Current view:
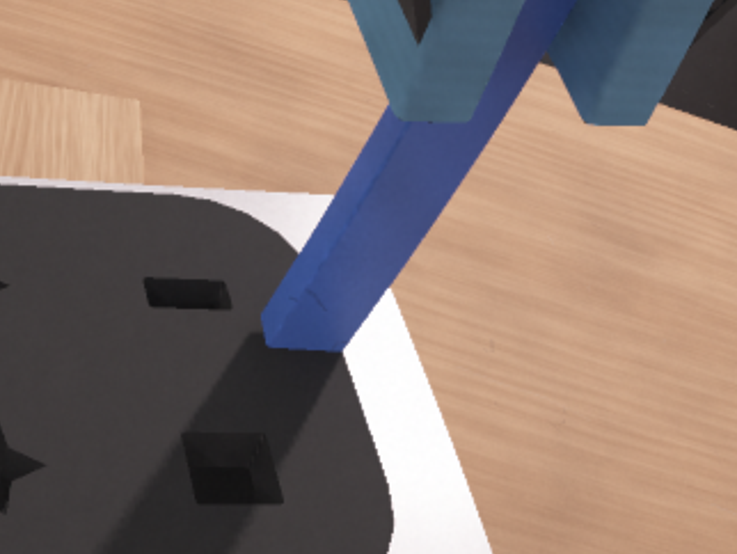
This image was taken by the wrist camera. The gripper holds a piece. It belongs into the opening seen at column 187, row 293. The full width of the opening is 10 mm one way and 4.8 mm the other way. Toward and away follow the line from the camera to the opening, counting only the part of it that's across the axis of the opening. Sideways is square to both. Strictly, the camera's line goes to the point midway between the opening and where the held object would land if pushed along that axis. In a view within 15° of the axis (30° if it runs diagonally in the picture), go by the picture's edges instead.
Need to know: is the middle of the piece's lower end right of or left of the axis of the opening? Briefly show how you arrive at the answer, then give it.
Tip at (302, 332), opening at (187, 293)
Gap along the axis ≈ 0.8 mm
Pushed straight in, it lands at (300, 337)
Its miss has a component of 120.9 px right
Scale that way ≈ 8.81 px/mm
Offset = 120.9 / 8.81 = 13.7 mm
=> Right

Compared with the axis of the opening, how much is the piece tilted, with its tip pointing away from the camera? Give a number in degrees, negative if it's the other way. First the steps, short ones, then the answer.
Tip at (302, 332)
30 mm back along its center line: (422, 149)
If it were straight, that would be at (391, 115)
The difference has a component of 18.3 px closer to the camera
At about 5.48 px/mm, that's 18.3 / 5.48 = 3.3 mm
Its top leans asin(3.3 / 30) = 6° that way, so its tip points farther from the camera
=> 6

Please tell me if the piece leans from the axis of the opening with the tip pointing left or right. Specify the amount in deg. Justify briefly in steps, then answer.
Tip at (302, 332)
30 mm back along its center line: (422, 149)
If it were straight, that would be at (391, 115)
The difference has a component of 38.5 px right
At about 10.09 px/mm, that's 38.5 / 10.09 = 3.8 mm
Its top leans asin(3.8 / 30) = 7° that way, so its tip points left
=> Left, 7 degrees

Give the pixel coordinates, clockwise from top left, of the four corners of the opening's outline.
(142, 277), (225, 280), (233, 310), (149, 307)
